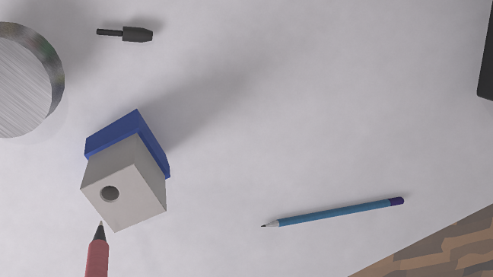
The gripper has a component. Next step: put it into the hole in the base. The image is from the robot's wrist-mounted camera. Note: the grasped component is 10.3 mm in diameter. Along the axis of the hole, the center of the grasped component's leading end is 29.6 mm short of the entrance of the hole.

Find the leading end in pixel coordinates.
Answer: (101, 221)

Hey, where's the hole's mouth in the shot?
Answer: (110, 194)

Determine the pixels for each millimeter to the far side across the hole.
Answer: 1.3

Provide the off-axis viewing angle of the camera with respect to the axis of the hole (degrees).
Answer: 37°

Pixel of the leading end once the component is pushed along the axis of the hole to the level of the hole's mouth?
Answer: (107, 189)

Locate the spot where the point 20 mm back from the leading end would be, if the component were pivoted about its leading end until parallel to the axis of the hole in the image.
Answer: (96, 247)

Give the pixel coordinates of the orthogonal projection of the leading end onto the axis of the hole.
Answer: (104, 226)

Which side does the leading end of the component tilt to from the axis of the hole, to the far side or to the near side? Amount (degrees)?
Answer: far side, 4°

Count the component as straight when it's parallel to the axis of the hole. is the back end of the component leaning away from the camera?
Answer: no

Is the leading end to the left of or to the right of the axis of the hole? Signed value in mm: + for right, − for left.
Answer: -2

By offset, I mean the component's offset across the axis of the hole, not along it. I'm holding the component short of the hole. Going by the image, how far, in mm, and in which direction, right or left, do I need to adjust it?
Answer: 2 mm, right

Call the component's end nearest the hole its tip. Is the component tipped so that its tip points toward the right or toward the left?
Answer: Its tip points toward the left.

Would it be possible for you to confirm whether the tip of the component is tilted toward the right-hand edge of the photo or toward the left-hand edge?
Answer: It is tilted toward the left-hand edge.

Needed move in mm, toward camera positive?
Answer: -3 mm
